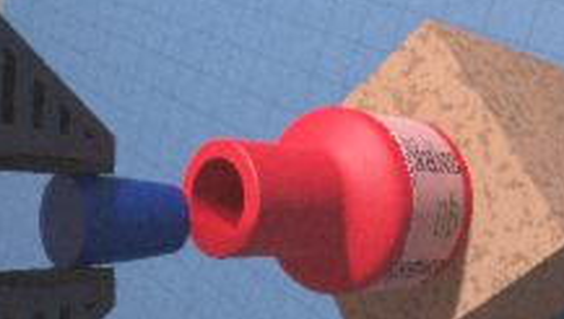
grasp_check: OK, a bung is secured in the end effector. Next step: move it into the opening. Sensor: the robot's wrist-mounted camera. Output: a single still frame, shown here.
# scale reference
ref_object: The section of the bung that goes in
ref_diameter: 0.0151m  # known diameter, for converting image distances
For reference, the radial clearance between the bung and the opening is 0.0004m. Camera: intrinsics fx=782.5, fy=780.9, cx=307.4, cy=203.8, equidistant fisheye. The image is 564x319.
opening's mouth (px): (216, 198)

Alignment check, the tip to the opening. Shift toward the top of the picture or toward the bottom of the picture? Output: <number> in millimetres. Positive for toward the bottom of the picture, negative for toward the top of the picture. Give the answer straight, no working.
-3.9

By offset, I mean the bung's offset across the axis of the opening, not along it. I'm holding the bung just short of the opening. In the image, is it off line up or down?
down
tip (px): (169, 218)
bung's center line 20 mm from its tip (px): (75, 221)
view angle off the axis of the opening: 49.8 degrees
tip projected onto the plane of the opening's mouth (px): (207, 218)

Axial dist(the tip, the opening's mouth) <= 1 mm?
no
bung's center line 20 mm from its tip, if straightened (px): (75, 219)

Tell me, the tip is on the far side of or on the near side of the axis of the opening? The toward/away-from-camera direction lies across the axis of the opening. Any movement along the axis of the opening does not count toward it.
far side

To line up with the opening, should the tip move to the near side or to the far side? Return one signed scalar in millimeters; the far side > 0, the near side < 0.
-2.7
